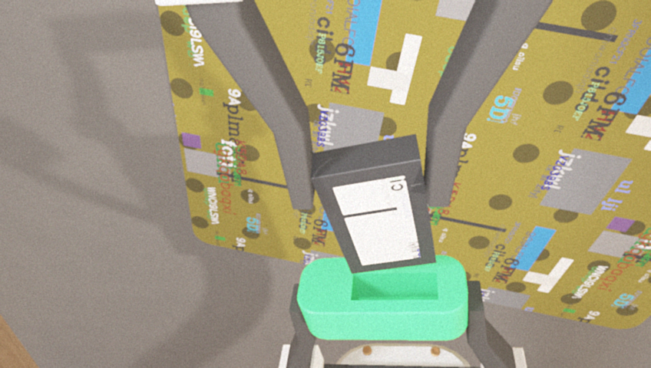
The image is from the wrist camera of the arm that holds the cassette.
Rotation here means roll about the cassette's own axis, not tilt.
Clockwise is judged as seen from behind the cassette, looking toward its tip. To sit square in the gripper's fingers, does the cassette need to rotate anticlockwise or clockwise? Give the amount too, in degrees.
3° clockwise
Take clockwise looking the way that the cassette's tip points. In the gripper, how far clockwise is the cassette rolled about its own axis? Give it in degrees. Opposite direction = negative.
-3
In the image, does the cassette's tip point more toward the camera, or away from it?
Away
